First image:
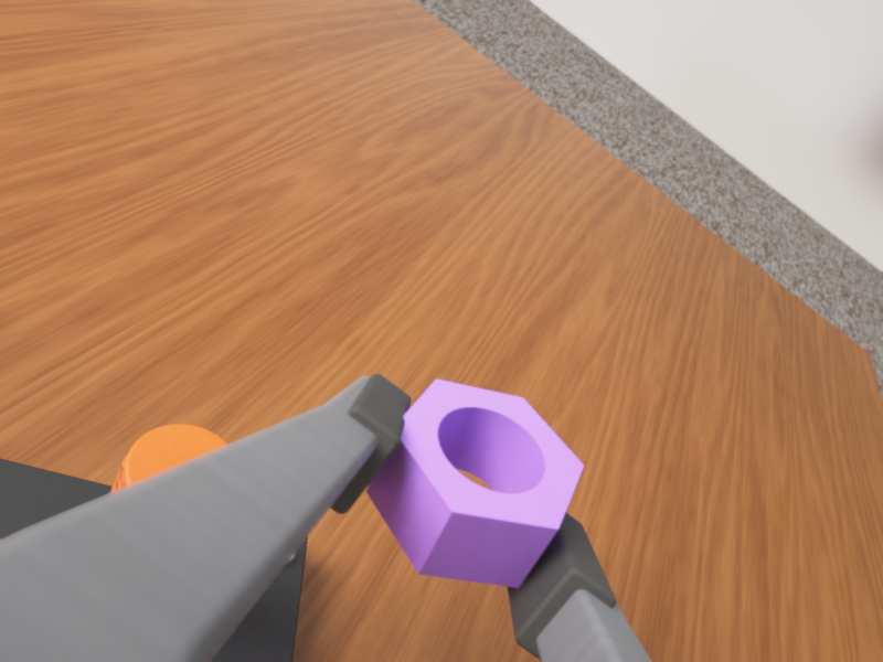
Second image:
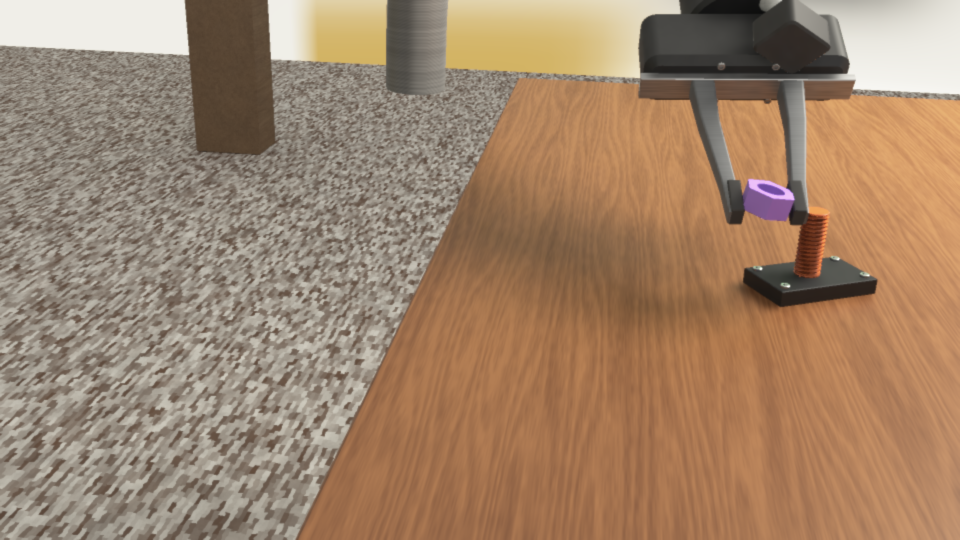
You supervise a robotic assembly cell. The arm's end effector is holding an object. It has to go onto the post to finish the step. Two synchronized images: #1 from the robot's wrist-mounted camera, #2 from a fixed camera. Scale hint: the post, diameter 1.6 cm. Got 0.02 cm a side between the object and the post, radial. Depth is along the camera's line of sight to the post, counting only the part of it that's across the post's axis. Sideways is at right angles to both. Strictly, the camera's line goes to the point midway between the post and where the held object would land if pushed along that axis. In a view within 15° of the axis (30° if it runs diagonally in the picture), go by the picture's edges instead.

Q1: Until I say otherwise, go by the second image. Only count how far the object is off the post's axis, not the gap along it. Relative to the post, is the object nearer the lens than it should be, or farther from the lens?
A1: Nearer
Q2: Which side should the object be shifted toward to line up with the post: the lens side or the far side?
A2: the far side
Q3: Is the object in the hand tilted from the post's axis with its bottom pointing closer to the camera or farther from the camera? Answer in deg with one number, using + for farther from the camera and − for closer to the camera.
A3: 0
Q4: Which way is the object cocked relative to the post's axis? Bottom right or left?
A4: left
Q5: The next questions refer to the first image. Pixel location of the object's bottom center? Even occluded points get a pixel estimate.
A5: (458, 508)
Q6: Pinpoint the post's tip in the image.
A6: (187, 470)
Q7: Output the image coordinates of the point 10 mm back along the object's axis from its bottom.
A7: (482, 464)
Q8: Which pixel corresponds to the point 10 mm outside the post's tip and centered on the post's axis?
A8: (208, 428)
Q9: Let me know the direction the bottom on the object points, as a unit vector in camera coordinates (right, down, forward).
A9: [-0.33, 0.78, 0.54]
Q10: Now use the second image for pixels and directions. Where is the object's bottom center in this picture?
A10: (763, 210)
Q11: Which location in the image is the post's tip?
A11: (816, 210)
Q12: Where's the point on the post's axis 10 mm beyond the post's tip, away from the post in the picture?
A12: (818, 194)
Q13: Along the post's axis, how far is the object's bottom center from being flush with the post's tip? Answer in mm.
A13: 4.5 mm
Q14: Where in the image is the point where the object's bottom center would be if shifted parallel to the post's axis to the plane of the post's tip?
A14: (762, 218)
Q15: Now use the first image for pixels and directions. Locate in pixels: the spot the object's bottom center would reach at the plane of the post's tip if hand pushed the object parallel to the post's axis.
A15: (444, 522)
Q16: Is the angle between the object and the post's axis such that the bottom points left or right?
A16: right
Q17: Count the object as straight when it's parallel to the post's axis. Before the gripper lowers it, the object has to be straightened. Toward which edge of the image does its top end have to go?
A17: Right
